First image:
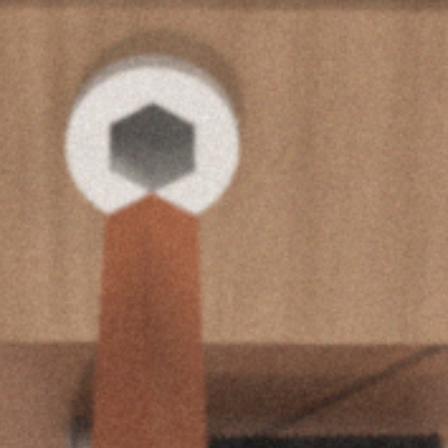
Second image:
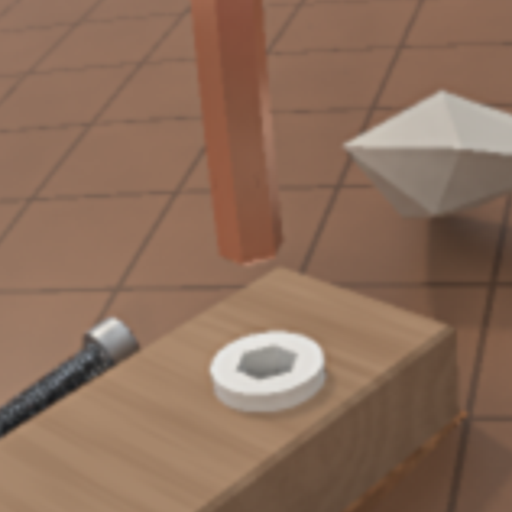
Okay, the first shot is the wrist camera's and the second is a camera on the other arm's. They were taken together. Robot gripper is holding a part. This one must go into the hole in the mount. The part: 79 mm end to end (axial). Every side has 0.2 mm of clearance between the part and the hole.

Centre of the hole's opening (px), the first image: (152, 148)
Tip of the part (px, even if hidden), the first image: (151, 236)
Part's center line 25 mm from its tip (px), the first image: (149, 406)
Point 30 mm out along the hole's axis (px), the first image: (151, 322)
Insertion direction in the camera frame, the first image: [0.00, -0.49, 0.87]
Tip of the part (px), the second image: (251, 251)
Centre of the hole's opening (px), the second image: (266, 362)
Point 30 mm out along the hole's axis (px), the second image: (240, 150)
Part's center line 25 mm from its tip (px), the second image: (232, 61)
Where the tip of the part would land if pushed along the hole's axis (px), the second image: (266, 361)
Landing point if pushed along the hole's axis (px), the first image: (152, 149)

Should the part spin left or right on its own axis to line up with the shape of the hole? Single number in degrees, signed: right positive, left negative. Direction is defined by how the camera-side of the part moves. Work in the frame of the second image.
0

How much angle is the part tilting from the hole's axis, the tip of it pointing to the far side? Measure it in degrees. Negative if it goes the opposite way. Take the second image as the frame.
0
